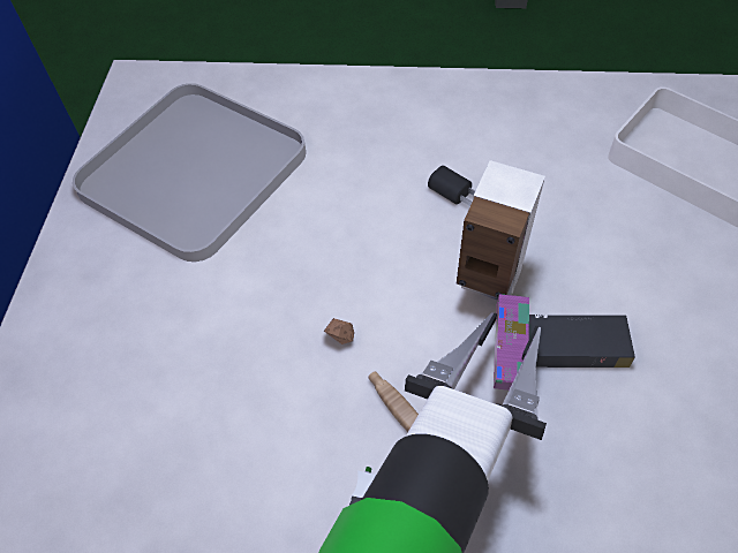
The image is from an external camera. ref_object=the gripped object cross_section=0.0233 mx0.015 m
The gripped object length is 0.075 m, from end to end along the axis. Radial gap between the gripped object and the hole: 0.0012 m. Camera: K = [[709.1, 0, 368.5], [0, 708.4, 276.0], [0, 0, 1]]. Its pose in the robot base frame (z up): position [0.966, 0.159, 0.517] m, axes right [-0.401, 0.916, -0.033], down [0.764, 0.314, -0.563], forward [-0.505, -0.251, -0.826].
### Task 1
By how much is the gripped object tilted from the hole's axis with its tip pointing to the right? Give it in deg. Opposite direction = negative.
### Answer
-16
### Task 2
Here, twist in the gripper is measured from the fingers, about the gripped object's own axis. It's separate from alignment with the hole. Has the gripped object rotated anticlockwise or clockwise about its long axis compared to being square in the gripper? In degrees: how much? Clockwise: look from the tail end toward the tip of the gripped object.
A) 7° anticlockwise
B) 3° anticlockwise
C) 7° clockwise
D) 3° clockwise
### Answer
C
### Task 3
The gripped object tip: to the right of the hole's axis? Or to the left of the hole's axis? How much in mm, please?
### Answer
right, 31.9 mm
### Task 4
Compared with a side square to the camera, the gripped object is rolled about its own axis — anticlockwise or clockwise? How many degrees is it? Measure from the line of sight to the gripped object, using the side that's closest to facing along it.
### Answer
clockwise, 8°
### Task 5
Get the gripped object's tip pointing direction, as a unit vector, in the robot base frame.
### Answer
[-0.96, -0.28, 0.01]
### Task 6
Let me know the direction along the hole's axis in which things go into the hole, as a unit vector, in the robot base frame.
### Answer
[-1.00, 0.00, 0.00]
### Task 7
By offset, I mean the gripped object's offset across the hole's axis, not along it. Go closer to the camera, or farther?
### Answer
Closer.
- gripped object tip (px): (512, 299)
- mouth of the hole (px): (481, 266)
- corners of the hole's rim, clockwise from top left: (466, 255), (498, 265), (496, 278), (465, 268)
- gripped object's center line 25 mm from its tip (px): (512, 327)
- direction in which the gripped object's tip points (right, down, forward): [0.13, -0.83, 0.54]
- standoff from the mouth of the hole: 3.2 mm
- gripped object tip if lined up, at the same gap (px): (480, 270)
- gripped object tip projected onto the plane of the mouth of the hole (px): (513, 296)
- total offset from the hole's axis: 39.0 mm
